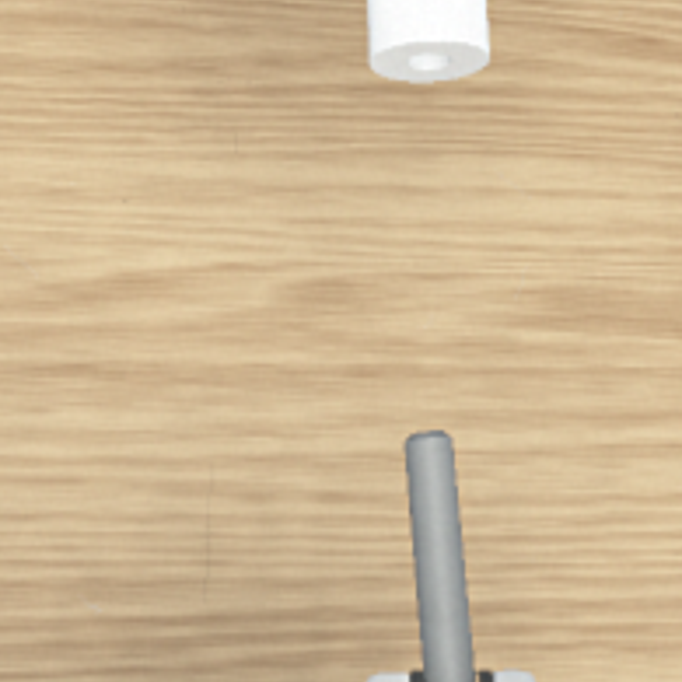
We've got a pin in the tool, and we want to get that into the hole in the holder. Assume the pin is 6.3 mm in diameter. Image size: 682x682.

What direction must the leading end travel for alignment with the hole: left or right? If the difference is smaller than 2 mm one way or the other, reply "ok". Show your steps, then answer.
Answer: Leading end at (427, 432), hole at (429, 61)
Gap along the axis ≈ 51.8 mm
Pushed straight in, it lands at (409, 58)
Its miss has a component of 19.8 px left
Scale that way ≈ 6.95 px/mm
Offset = 19.8 / 6.95 = 2.8 mm
So: Right
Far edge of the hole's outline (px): (429, 69)
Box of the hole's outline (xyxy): [407, 53, 452, 69]
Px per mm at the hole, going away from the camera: 2.4
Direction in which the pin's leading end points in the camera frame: [-0.09, -0.92, 0.37]
